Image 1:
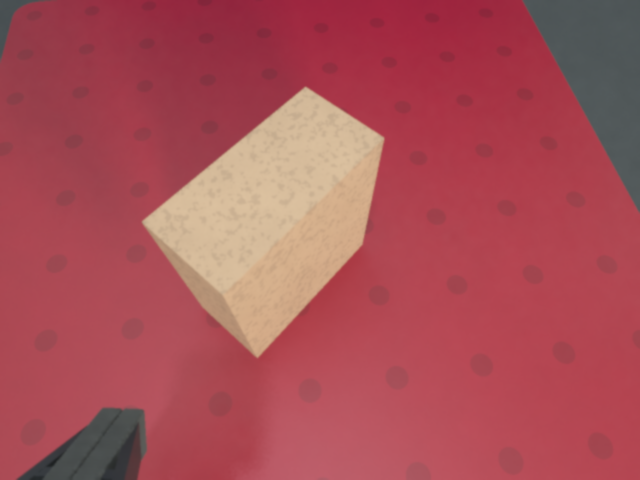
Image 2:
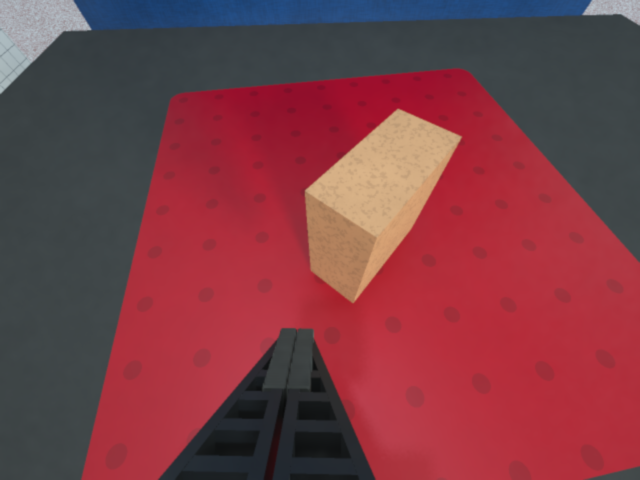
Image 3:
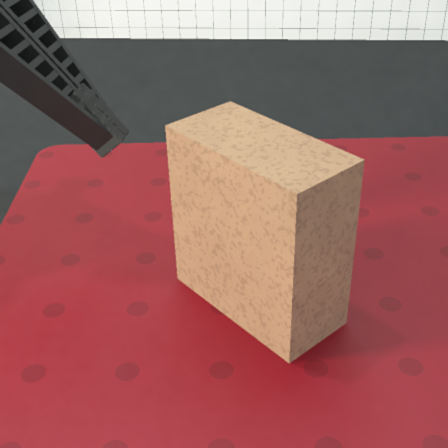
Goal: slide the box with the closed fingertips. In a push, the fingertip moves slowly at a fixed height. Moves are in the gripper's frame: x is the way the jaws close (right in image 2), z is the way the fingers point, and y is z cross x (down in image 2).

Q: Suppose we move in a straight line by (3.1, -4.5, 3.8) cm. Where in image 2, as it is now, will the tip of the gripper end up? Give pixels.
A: (361, 230)

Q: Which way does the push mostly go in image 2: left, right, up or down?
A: up

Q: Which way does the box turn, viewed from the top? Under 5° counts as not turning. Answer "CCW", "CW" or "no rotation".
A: no rotation
